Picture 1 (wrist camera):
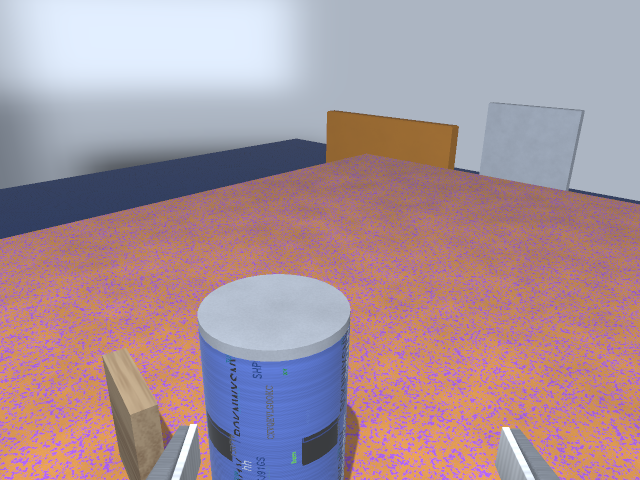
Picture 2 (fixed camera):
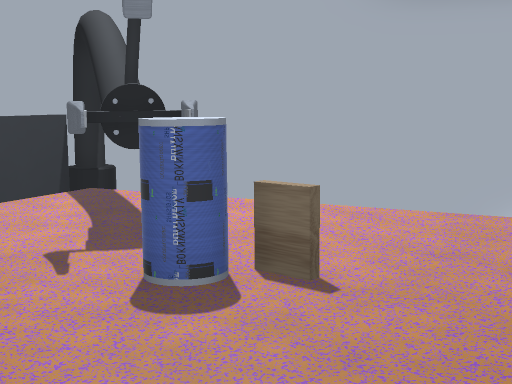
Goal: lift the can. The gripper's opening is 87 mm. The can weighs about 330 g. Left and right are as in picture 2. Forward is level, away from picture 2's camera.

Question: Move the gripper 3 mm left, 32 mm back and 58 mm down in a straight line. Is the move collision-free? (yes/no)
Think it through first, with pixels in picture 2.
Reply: Path of the gripper's tip: [138, 118] to [130, 190]
Height above the table: 121 mm to 62 mm
Nothing is in the way.
Answer: yes
